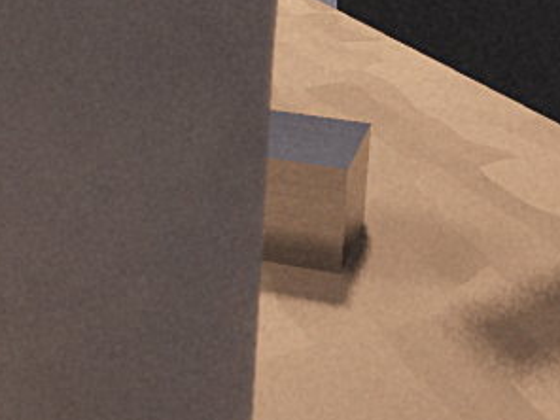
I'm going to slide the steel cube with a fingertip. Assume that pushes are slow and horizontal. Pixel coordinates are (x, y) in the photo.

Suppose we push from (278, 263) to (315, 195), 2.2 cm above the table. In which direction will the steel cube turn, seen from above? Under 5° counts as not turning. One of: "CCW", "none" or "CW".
CCW
